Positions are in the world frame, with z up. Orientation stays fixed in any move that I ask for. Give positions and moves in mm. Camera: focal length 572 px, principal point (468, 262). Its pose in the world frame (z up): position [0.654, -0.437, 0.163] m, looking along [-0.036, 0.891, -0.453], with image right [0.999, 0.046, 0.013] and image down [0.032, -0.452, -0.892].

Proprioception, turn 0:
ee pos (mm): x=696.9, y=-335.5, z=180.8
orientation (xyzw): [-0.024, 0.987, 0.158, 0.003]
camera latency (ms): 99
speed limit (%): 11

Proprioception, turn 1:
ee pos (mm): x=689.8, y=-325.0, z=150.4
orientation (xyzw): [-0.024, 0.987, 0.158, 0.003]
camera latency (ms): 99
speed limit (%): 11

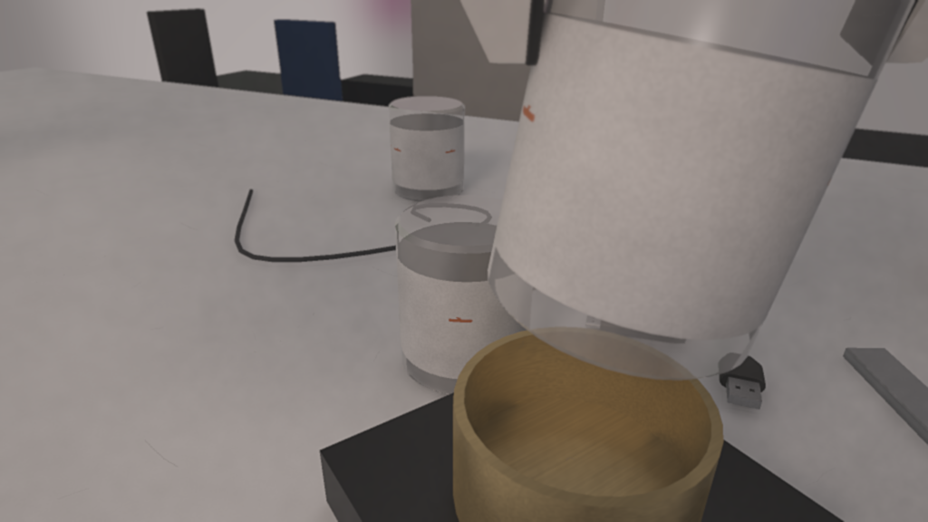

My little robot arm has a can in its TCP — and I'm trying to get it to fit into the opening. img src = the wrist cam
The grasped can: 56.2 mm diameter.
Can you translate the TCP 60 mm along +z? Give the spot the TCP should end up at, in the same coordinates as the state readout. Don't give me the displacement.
x=689.8, y=-325.0, z=210.4

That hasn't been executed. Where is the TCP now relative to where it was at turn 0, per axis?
x=-7.1, y=10.5, z=-30.4

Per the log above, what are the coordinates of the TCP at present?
x=689.8, y=-325.0, z=150.4

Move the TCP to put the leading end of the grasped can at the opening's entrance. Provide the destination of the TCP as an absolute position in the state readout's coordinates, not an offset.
x=688.5, y=-315.2, z=115.7
